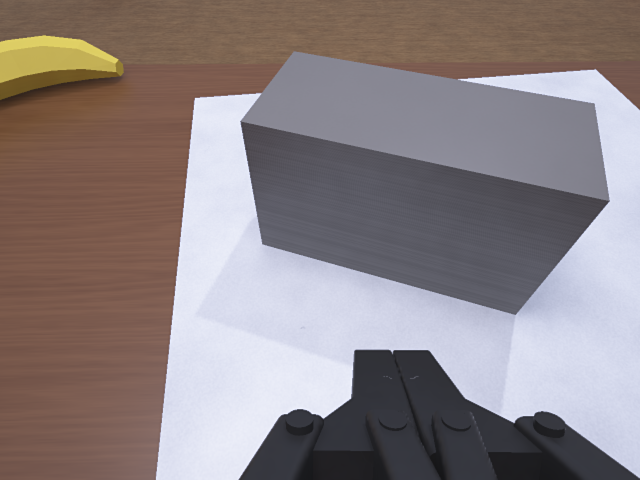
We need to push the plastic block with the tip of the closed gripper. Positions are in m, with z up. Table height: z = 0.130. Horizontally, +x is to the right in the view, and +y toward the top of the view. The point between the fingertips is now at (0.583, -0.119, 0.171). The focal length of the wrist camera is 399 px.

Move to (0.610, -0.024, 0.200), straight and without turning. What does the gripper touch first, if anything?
The plastic block

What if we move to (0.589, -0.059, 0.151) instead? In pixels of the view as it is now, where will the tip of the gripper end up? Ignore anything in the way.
(379, 245)
